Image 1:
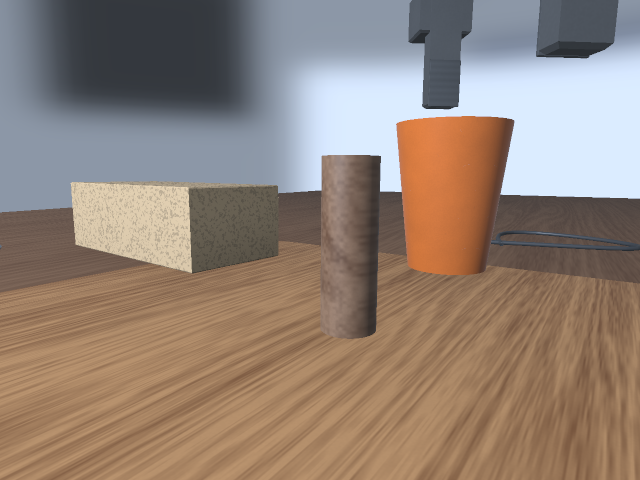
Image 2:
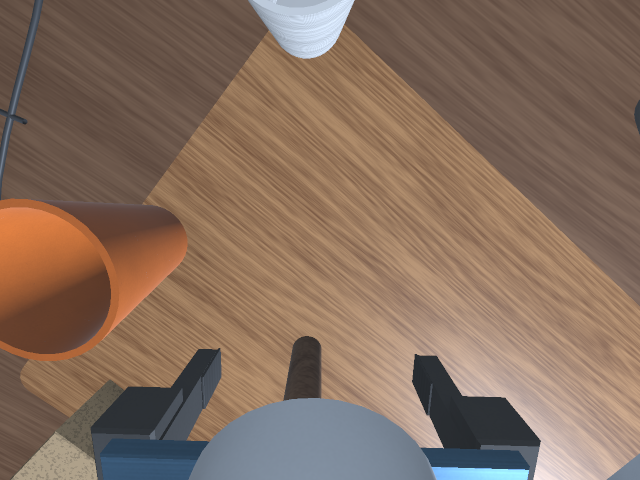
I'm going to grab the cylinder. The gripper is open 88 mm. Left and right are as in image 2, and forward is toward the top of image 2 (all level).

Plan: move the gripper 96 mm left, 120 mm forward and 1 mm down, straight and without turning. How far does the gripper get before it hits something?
About 52 mm

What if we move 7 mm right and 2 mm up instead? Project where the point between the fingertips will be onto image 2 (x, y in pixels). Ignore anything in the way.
[333, 367]

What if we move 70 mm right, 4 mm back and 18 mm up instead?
[490, 400]

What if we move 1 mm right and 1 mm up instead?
[318, 366]

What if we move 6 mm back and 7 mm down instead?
[317, 367]

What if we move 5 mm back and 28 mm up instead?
[316, 422]

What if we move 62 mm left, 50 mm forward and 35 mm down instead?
[203, 241]

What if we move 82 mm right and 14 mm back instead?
[492, 393]
